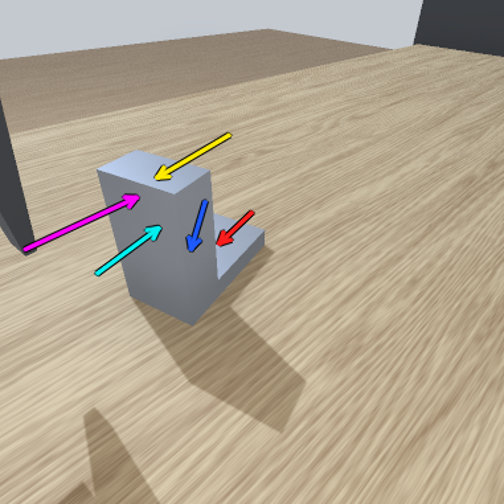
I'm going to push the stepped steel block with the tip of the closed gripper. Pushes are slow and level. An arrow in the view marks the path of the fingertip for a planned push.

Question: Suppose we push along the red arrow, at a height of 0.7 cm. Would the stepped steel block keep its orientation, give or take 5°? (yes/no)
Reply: yes
